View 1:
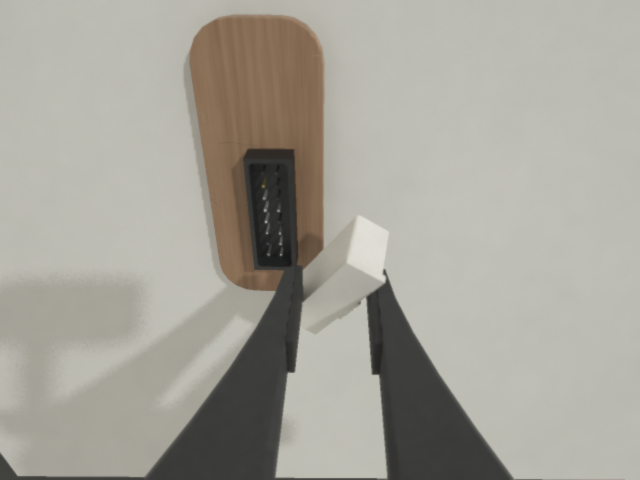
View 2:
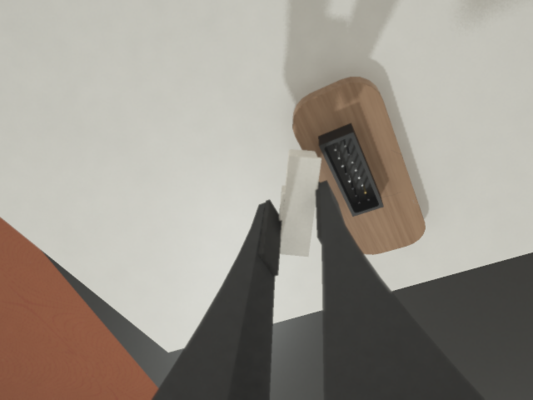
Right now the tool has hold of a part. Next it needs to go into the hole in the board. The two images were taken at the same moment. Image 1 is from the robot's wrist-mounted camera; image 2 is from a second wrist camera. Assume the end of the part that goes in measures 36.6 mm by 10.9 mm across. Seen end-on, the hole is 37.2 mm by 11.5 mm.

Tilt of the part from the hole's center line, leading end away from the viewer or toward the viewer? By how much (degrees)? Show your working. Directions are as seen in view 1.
Leading end at (341,254)
10 mm back along its center line: (334,280)
If it were straight, that would be at (341,273)
The difference has a component of 8.3 px away from the viewer
At about 2.77 px/mm, that's 8.3 / 2.77 = 3.0 mm
Its tail end leans asin(3.0 / 10) = 17° that way, so its leading end points toward the viewer
=> 17° toward
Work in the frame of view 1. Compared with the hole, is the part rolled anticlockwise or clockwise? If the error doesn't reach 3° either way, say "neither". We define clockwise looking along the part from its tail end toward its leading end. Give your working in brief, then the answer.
Across its leading end, its midline runs from (326,246) to (356,262)
Matched to the hole, that would run from (323,251) to (358,256)
So it's rolled about 31° clockwise
=> clockwise
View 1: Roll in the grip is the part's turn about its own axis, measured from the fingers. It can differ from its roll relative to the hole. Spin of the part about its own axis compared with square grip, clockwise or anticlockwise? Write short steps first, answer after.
Across its leading end, its midline runs from (326,246) to (356,262)
Square in the fingers, that would run from (323,251) to (358,257)
So it's rolled about 29° clockwise
=> clockwise
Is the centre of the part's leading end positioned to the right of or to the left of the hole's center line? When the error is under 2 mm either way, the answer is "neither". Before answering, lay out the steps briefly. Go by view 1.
Leading end at (341,254), hole at (271,218)
Gap along the axis ≈ 8.3 mm
Pushed straight in, it lands at (341,239)
Its miss has a component of 71.7 px to the right
Scale that way ≈ 3.15 px/mm
Offset = 71.7 / 3.15 = 22.8 mm
=> right
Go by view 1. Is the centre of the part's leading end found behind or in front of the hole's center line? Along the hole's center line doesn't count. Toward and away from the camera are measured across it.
behind
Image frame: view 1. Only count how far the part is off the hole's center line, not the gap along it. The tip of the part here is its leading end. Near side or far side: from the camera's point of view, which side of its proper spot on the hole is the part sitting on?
Far side
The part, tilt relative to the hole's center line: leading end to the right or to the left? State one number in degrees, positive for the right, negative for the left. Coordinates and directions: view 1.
+8
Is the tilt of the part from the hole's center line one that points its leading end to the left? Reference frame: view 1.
no
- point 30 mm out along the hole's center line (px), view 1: (256,276)
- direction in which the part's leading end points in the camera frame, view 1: [0.21, -0.74, 0.64]
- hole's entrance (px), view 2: (352,178)
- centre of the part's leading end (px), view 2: (297,194)
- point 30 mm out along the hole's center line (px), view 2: (361,225)
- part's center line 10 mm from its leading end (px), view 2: (298,201)
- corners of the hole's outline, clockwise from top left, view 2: (323,147), (351,136), (379,205), (354,213)
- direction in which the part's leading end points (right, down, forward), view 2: [0.04, -0.31, 0.95]
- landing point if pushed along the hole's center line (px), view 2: (297,182)
